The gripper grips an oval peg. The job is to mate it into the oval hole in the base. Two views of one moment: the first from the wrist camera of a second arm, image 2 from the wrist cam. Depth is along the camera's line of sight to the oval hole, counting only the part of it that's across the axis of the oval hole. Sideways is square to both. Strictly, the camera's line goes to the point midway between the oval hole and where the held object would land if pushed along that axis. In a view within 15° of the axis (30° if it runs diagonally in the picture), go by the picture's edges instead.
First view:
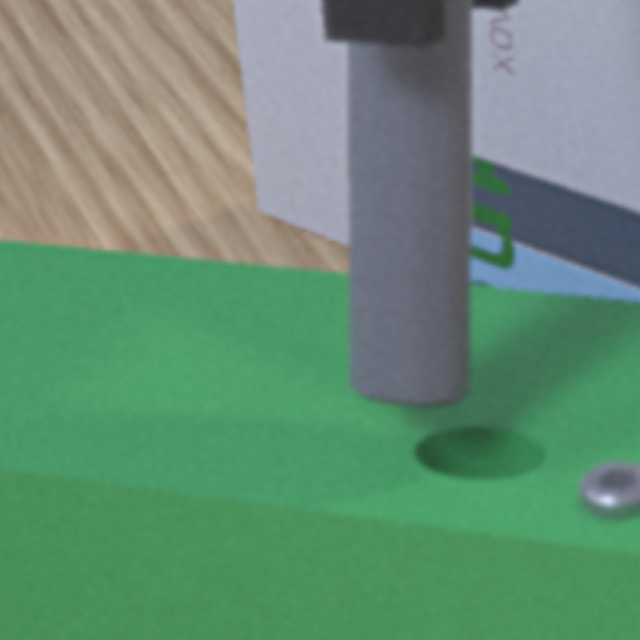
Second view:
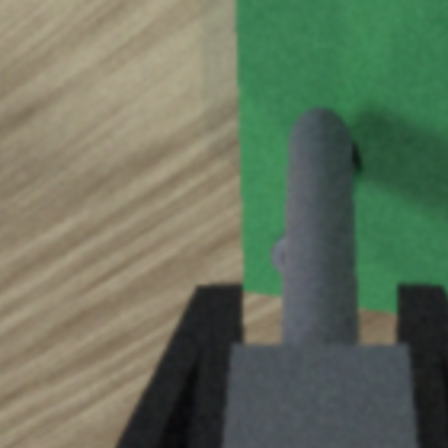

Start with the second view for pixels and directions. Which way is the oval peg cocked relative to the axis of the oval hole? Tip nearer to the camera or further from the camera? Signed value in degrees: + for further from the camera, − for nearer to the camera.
5
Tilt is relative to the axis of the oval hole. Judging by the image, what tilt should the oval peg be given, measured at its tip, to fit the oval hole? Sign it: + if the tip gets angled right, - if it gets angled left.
13°
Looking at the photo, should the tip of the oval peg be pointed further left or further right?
It should be pointed further right.
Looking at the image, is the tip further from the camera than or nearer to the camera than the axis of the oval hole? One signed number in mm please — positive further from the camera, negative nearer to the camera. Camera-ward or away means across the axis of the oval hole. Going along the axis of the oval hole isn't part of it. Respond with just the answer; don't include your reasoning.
-4.1
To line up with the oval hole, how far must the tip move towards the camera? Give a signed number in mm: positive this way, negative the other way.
-4.1
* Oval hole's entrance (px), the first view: (479, 453)
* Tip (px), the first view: (410, 395)
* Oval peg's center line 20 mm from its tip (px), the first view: (409, 90)
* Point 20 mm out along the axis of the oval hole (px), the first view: (455, 172)
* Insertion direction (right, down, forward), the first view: [0.11, 0.91, 0.39]
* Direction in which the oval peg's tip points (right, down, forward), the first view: [0.01, 0.98, 0.18]
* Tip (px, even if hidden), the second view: (320, 144)
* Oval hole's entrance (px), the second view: (329, 166)
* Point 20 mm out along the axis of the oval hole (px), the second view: (271, 288)
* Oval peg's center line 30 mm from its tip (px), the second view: (320, 354)
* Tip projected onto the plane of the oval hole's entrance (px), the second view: (329, 125)
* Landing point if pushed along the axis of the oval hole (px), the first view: (414, 445)
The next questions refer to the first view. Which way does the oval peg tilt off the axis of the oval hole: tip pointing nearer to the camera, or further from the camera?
Nearer
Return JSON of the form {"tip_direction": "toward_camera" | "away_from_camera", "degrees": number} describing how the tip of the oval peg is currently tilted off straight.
{"tip_direction": "toward_camera", "degrees": 13}
